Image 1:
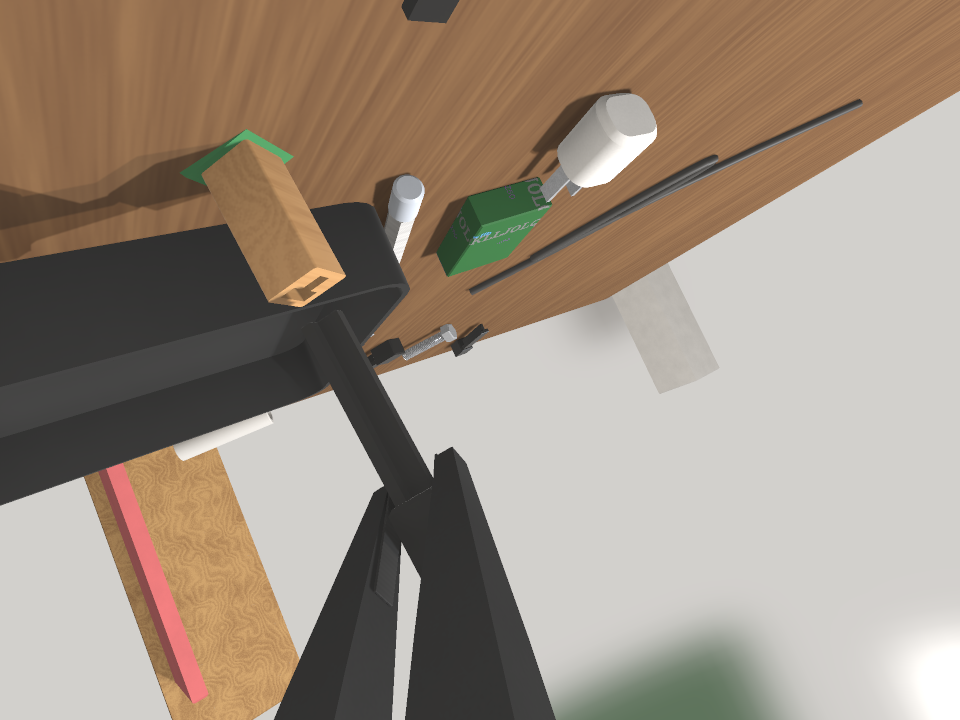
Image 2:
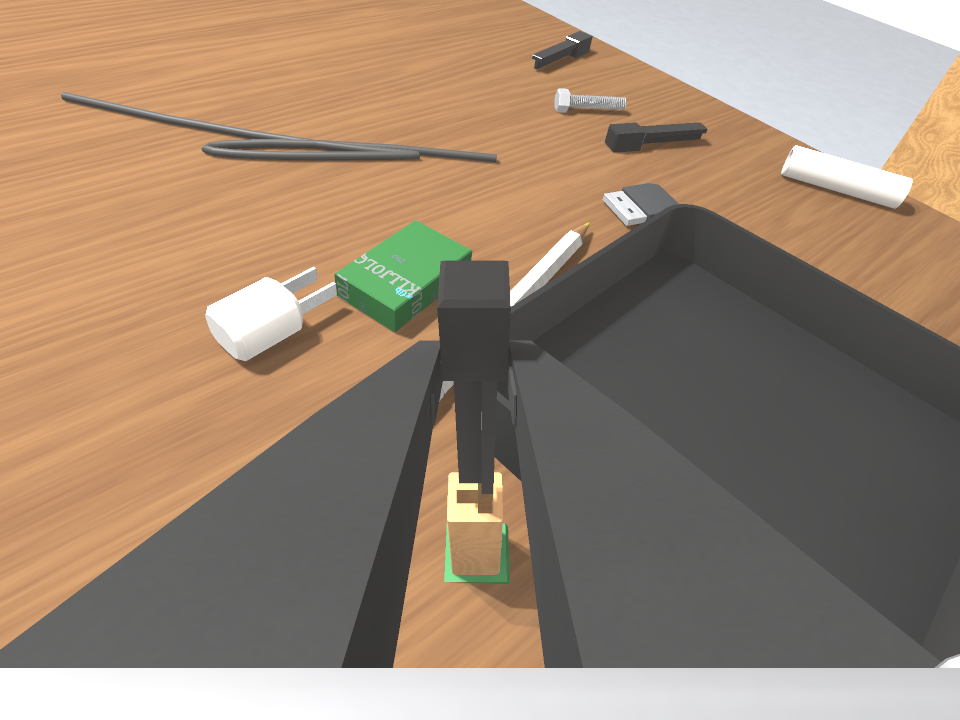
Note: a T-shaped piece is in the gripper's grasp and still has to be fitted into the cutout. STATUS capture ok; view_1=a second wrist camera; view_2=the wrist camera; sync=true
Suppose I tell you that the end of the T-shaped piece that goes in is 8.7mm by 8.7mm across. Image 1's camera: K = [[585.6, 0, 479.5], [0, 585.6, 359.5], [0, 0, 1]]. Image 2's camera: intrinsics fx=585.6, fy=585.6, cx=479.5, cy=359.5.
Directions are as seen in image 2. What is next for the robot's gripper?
It's lined up and straight, so slide it straight in.
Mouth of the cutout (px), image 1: [308, 288]
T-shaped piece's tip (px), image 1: [324, 318]
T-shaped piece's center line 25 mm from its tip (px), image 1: [374, 411]
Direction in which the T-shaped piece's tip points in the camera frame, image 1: [-0.49, -0.86, 0.13]
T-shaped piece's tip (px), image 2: [476, 479]
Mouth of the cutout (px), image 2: [475, 496]
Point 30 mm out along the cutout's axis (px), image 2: [474, 432]
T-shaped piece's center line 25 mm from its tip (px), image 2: [475, 422]
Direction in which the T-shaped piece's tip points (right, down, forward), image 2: [0.00, 0.66, 0.75]
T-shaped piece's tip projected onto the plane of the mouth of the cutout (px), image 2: [476, 495]
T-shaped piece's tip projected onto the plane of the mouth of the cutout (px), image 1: [308, 289]

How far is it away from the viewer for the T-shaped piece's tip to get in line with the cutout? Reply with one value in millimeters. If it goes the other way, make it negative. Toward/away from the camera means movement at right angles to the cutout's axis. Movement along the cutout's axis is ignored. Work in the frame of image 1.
-0.4
